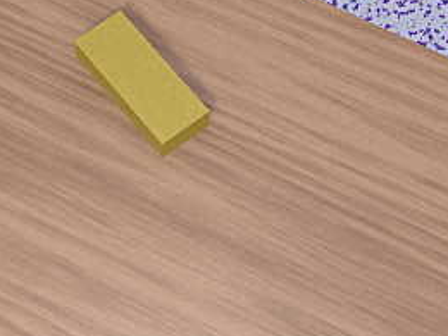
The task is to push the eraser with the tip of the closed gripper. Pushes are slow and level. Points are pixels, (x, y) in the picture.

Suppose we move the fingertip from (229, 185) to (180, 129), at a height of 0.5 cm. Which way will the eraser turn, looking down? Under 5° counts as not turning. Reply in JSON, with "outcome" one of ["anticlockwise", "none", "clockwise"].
{"outcome": "none"}
